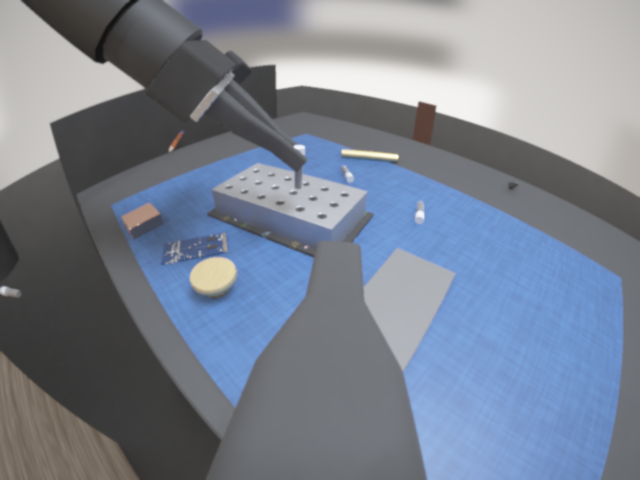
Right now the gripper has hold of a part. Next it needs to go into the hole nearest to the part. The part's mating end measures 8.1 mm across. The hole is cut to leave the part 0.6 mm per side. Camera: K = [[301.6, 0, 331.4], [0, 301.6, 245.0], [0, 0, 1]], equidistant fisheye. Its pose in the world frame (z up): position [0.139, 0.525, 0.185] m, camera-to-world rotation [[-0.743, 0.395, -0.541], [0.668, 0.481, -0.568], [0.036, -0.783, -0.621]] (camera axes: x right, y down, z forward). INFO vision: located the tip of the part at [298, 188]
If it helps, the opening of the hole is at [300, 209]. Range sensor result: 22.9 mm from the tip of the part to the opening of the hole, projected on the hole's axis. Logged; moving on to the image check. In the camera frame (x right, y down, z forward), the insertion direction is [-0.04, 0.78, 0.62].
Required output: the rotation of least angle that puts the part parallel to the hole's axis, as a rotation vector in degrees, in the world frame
[0, 2, 0]
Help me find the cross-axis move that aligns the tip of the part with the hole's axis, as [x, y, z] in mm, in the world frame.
[-1.4, 0.1, 0.0]
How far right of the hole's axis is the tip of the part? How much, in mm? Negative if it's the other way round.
-1.2
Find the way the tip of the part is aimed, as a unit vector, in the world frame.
[0.04, 0.00, -1.00]
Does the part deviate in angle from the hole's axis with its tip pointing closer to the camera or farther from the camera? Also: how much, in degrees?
Closer, 1.5°
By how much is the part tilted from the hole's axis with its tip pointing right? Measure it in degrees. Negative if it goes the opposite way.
-1.9
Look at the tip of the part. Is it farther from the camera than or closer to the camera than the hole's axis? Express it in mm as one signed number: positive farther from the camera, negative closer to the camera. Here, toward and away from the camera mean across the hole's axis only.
-0.8
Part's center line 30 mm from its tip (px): [298, 157]
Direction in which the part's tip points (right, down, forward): [-0.07, 0.80, 0.60]
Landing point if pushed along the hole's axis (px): [298, 209]
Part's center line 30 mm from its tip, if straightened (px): [297, 158]
